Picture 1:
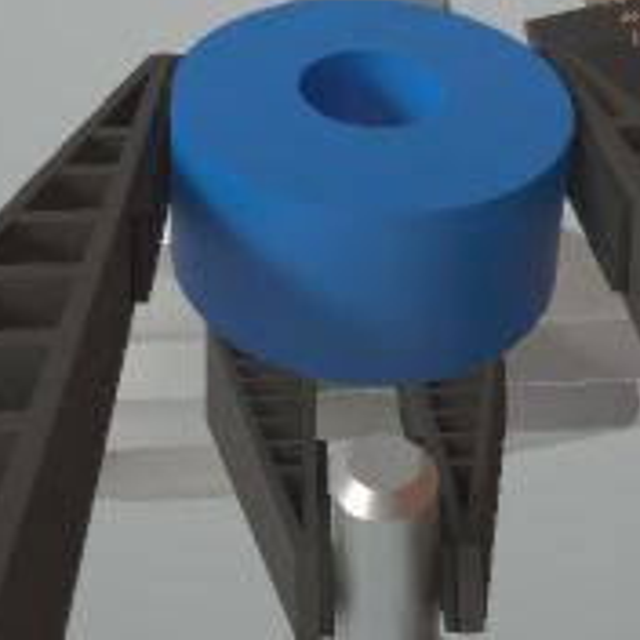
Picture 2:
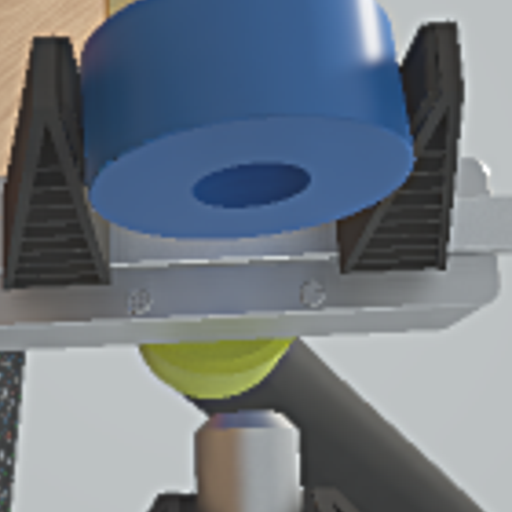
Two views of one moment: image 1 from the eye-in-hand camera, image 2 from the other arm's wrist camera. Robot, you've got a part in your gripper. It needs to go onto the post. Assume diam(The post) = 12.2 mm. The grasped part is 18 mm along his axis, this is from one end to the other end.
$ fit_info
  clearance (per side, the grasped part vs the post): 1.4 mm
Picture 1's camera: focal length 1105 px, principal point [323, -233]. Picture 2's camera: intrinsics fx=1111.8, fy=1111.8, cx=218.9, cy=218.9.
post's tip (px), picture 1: [383, 461]
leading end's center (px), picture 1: [362, 237]
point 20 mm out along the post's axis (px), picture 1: [380, 298]
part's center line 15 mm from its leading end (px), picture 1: [369, 112]
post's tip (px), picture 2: [245, 414]
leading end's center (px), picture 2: [251, 186]
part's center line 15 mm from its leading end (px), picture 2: [238, 78]
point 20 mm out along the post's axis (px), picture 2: [239, 248]
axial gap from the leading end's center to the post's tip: 0.0282 m
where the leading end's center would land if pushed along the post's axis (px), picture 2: [260, 415]
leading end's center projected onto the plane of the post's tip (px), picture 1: [367, 471]
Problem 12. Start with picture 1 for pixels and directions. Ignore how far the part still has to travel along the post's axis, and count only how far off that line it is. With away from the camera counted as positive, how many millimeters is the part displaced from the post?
-1.5 mm
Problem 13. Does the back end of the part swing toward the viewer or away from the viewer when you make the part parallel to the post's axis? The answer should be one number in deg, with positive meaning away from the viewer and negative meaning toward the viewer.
4.9
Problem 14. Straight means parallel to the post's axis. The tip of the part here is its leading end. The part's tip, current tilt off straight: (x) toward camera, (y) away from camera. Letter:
y
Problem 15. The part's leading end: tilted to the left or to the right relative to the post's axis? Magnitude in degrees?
left, 4.2 degrees
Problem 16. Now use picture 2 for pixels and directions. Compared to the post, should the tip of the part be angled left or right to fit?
Left.
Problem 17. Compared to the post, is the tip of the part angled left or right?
Right.
